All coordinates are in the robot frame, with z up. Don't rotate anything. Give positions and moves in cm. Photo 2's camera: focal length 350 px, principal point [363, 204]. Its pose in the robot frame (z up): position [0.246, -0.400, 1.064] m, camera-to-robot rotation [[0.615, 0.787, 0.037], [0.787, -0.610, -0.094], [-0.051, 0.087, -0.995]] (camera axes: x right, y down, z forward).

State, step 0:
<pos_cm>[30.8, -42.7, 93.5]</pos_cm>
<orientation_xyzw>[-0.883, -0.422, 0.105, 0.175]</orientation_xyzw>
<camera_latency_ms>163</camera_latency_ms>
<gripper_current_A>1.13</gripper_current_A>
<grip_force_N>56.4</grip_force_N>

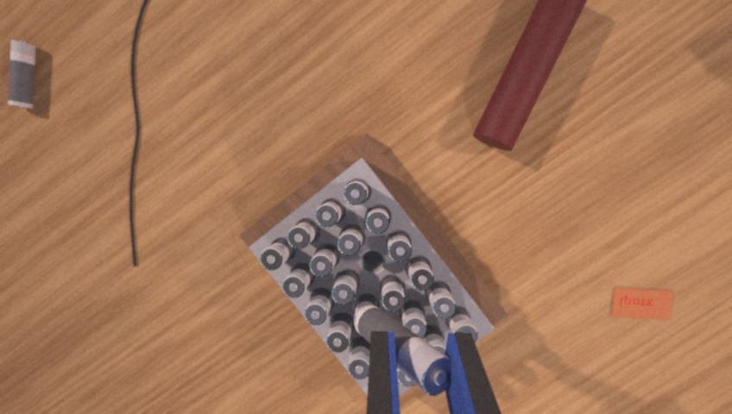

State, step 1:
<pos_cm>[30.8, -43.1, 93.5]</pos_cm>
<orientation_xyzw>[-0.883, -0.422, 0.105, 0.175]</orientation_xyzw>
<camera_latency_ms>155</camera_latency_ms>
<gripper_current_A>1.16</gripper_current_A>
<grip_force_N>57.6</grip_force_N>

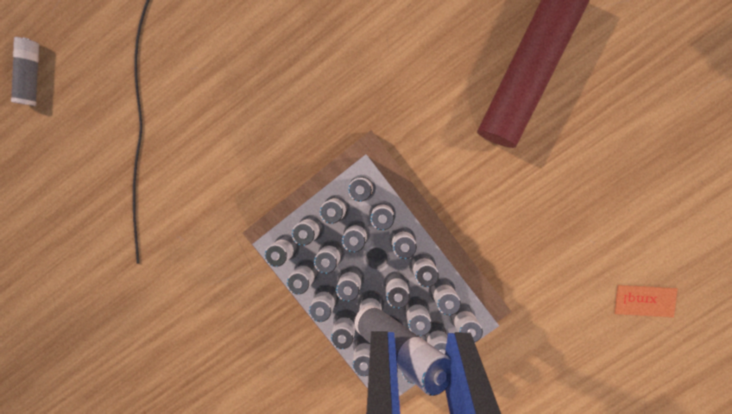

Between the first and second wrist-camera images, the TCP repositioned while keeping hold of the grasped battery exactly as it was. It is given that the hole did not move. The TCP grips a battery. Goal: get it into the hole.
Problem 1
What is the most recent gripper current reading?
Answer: 1.16 A
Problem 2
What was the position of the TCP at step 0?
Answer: [30.8, -42.7, 93.5]
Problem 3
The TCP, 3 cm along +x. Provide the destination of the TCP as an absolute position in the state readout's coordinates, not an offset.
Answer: [33.8, -43.1, 93.5]
